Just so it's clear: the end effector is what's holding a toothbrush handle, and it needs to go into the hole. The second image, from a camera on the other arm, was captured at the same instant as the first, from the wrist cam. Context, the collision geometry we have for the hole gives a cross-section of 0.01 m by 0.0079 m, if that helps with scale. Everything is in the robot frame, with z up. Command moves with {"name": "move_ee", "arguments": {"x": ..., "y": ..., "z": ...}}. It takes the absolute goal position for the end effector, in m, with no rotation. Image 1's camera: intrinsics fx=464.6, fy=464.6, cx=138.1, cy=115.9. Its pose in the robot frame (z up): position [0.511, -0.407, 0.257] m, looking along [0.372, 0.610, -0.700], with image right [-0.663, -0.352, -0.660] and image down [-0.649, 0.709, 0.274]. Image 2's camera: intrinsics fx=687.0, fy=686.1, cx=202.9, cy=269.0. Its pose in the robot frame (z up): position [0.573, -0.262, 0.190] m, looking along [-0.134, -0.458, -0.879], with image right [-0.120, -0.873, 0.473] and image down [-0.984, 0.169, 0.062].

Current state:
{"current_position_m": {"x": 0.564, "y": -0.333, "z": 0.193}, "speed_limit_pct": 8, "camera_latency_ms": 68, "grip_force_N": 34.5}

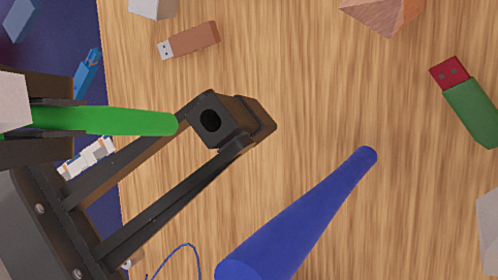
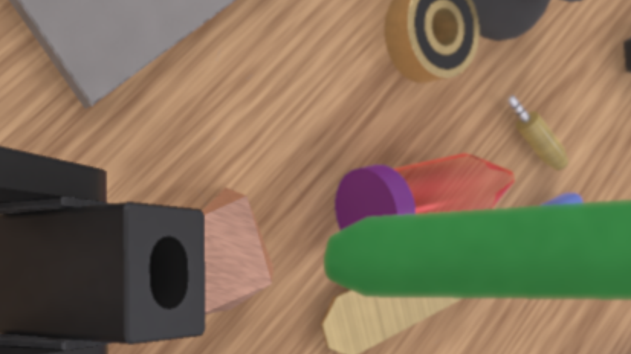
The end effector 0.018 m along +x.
{"name": "move_ee", "arguments": {"x": 0.582, "y": -0.333, "z": 0.193}}

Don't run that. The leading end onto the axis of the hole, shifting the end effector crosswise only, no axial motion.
{"name": "move_ee", "arguments": {"x": 0.562, "y": -0.337, "z": 0.191}}
